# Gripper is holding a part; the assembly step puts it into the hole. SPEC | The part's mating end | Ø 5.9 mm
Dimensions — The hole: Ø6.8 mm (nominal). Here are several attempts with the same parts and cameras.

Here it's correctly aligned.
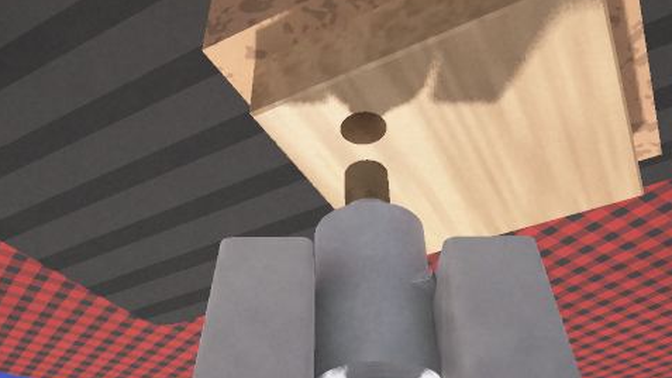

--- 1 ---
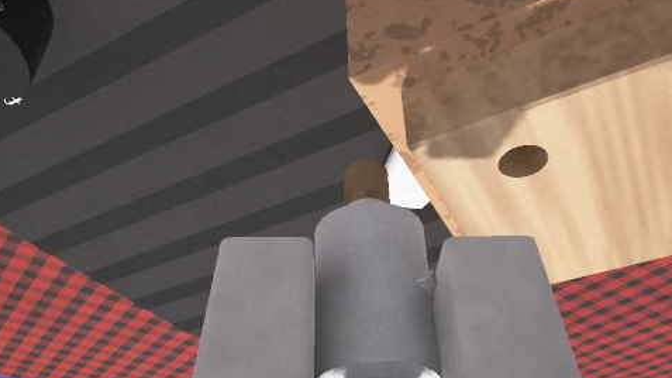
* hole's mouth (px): (522, 161)
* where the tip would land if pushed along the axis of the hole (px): (365, 164)
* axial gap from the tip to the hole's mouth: 2 mm

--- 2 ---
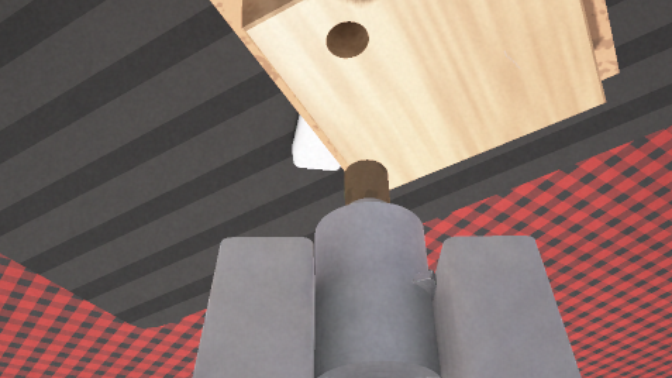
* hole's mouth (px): (347, 40)
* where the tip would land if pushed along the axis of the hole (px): (348, 62)
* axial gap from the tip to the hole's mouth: 24 mm

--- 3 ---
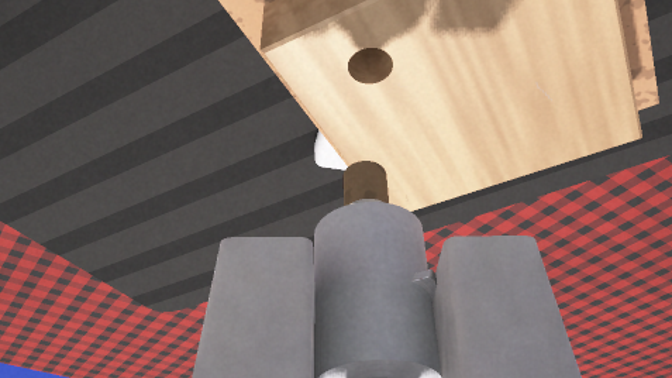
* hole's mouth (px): (370, 66)
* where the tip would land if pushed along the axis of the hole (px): (359, 87)
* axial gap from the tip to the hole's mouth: 18 mm

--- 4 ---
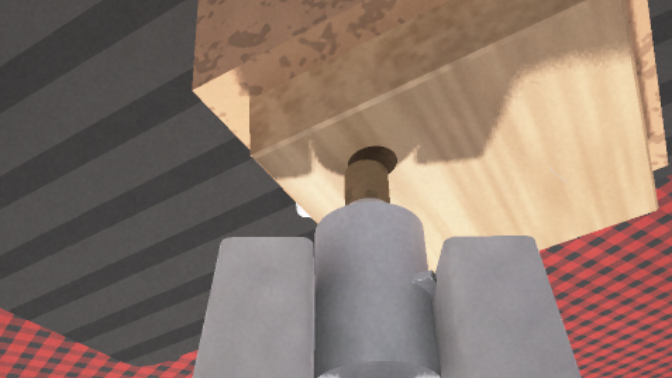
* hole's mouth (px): (372, 163)
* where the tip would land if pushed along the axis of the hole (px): (365, 170)
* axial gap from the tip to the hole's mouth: 1 mm

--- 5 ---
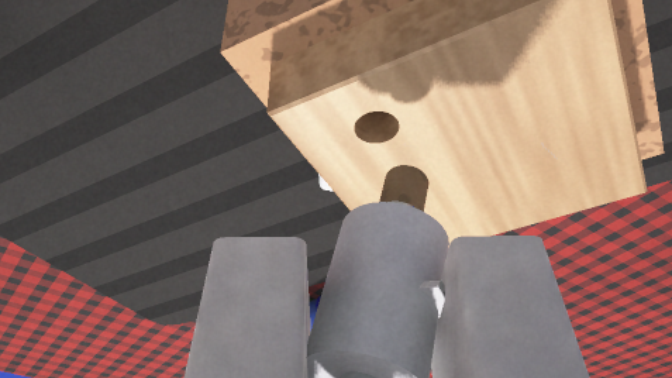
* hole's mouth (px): (376, 127)
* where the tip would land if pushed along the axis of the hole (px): (400, 120)
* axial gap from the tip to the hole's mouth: 11 mm

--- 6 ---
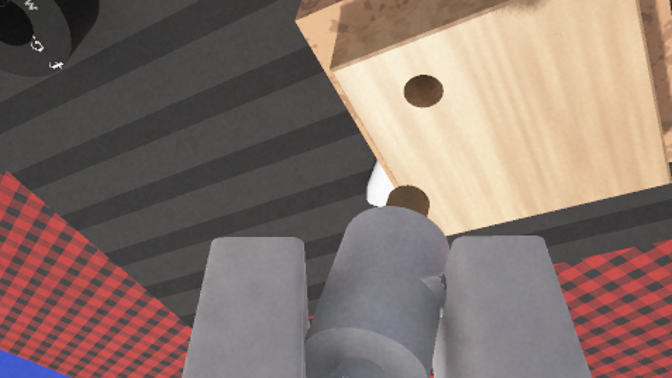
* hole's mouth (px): (423, 91)
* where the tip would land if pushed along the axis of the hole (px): (414, 90)
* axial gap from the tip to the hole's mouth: 27 mm
